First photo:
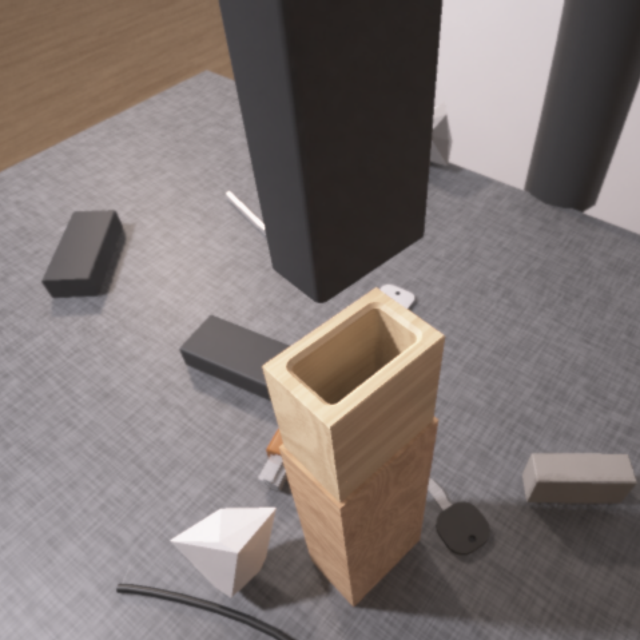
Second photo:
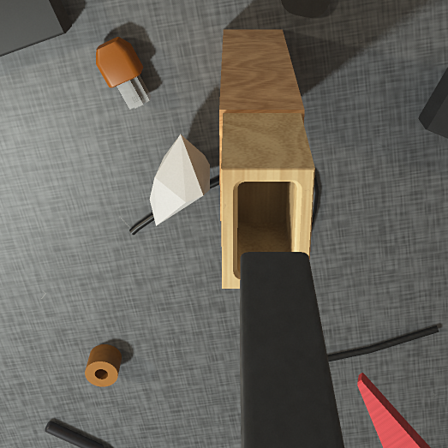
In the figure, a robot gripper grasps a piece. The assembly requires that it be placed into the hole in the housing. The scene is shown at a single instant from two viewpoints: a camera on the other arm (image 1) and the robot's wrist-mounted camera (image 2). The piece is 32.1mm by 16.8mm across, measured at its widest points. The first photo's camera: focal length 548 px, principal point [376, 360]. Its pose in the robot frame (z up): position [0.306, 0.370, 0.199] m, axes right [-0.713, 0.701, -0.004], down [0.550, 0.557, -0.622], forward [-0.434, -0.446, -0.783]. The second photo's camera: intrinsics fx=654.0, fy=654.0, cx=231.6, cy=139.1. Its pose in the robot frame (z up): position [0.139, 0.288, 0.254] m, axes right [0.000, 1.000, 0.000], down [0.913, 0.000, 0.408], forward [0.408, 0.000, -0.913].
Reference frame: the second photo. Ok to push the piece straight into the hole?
Yes. It's lined up and straight, so guide it straight in.
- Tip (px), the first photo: [350, 249]
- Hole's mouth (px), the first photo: [355, 350]
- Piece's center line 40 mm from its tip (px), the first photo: [340, 58]
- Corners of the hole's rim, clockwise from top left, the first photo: [287, 365], [376, 302], [420, 335], [331, 404]
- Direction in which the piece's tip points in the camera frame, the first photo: [0.00, 0.62, 0.78]
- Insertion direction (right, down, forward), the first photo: [0.00, 0.62, 0.78]
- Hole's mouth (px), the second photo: [266, 231]
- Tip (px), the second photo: [273, 305]
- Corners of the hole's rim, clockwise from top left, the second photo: [237, 183], [297, 183], [293, 276], [237, 276]
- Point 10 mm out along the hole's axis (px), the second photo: [268, 250]
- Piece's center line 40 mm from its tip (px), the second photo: [284, 434]
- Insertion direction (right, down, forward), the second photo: [0.00, -0.41, 0.91]
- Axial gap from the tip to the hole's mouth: 34.7 mm
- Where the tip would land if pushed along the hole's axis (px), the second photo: [266, 231]
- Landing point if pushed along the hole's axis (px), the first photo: [355, 350]
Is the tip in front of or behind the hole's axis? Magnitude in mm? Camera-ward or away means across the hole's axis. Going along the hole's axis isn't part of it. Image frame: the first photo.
0.0 mm
